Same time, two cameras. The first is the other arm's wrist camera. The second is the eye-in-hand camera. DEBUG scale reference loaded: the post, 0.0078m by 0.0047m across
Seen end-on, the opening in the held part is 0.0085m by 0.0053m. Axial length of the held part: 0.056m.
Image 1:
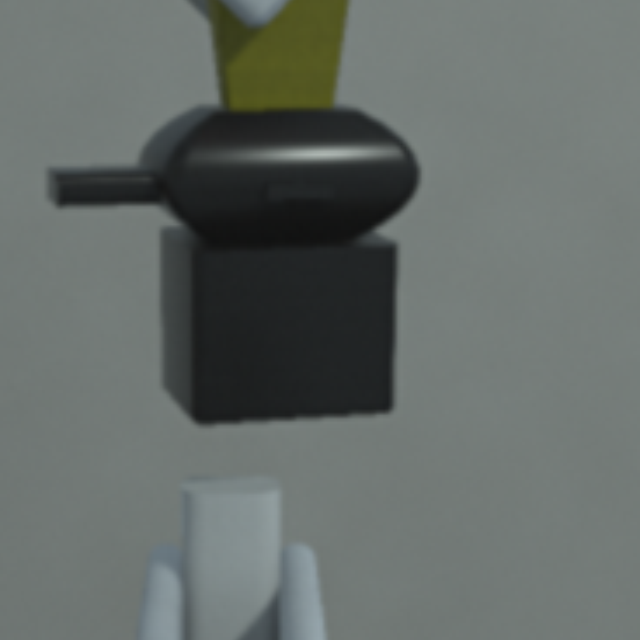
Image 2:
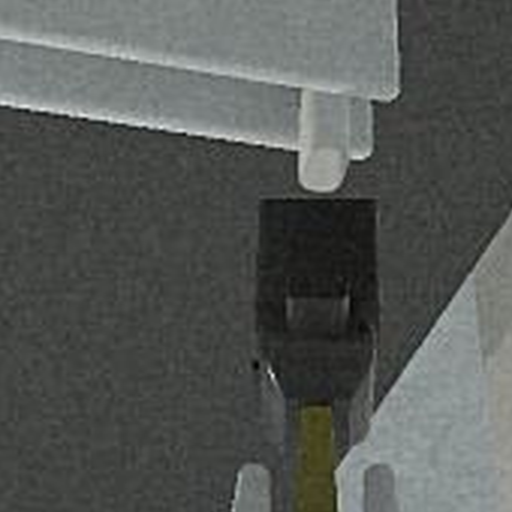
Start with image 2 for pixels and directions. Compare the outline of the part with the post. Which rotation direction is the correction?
Clockwise
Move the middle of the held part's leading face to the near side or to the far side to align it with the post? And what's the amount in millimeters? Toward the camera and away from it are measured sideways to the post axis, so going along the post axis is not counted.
3.4 mm to the near side
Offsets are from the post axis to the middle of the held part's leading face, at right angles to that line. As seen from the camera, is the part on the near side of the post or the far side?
far
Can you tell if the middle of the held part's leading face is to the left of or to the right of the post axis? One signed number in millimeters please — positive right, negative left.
-0.6
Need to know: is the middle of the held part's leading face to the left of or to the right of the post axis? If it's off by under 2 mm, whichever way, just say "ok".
ok
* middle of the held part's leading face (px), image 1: (274, 400)
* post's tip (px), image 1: (230, 484)
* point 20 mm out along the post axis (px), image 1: (230, 234)
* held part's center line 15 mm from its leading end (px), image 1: (276, 209)
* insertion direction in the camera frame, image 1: [0.00, 0.97, 0.24]
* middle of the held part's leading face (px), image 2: (318, 239)
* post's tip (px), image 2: (324, 170)
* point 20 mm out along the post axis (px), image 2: (323, 326)
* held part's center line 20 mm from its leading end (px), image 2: (317, 400)
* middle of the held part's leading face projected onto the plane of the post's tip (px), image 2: (318, 189)
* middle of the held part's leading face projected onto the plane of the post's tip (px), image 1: (274, 483)
